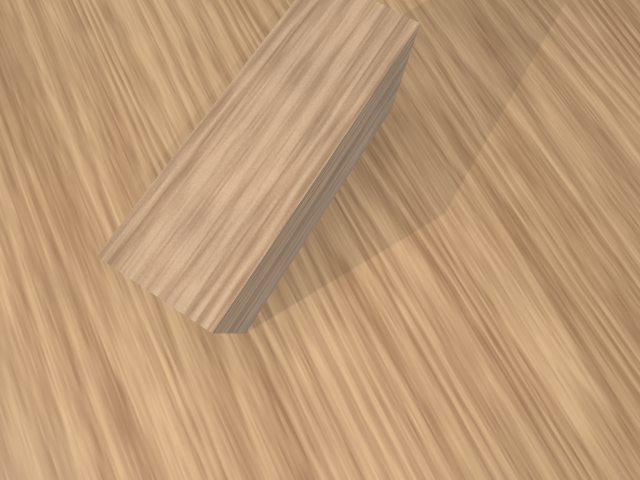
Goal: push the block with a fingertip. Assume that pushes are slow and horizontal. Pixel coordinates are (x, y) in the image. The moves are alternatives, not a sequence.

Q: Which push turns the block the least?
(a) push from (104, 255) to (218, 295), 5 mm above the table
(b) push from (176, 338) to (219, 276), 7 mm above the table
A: (b)

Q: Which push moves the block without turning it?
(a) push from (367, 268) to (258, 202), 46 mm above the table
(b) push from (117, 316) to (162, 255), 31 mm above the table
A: (b)
